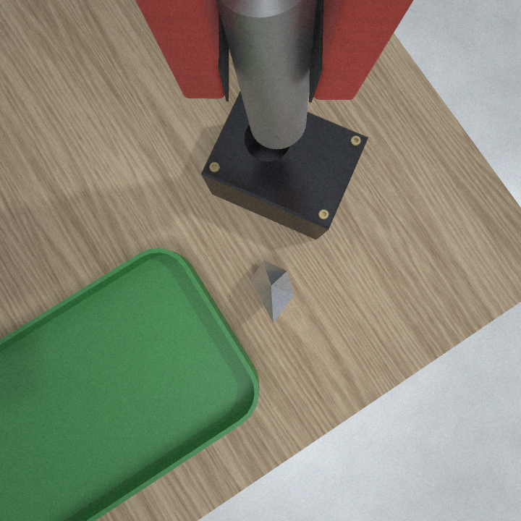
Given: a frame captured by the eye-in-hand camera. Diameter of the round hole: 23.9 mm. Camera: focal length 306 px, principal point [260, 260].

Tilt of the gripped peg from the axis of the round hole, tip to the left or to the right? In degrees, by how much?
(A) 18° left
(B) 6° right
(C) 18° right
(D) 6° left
B
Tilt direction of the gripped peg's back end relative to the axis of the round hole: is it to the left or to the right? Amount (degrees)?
left, 6°
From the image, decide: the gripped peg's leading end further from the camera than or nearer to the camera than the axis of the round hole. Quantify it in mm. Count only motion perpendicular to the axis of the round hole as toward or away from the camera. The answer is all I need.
nearer, 7 mm
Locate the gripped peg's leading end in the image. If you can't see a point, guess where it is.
[278, 124]
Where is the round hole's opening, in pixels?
[267, 138]
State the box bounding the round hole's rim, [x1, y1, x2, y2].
[244, 116, 291, 161]
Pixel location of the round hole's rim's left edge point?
[244, 137]
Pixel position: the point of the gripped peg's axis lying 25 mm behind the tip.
[274, 85]
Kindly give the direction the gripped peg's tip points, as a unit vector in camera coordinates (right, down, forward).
[0.10, 0.08, 0.99]
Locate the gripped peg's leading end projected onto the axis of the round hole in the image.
[269, 107]
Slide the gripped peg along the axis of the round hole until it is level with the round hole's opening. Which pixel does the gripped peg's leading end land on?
[275, 152]
